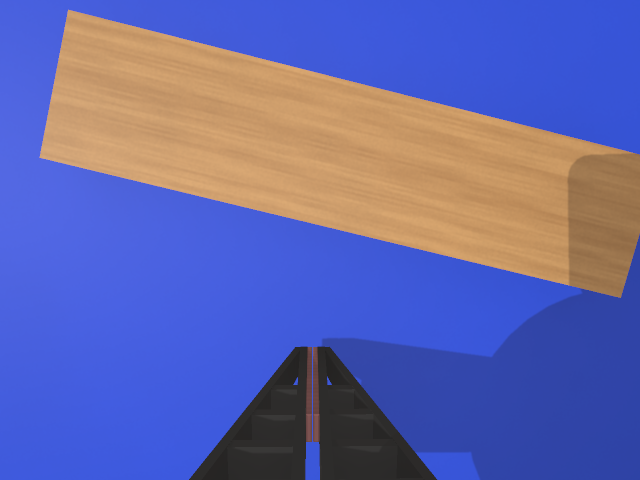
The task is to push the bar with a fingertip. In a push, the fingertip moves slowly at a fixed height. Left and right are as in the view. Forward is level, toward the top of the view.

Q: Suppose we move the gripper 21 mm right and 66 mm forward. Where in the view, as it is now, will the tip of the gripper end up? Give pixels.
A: (393, 109)

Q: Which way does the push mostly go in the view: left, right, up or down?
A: up

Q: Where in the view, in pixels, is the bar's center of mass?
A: (351, 161)

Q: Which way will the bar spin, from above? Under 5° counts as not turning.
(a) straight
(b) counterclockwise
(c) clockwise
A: b

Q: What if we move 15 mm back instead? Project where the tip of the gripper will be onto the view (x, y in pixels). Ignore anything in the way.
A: (312, 409)
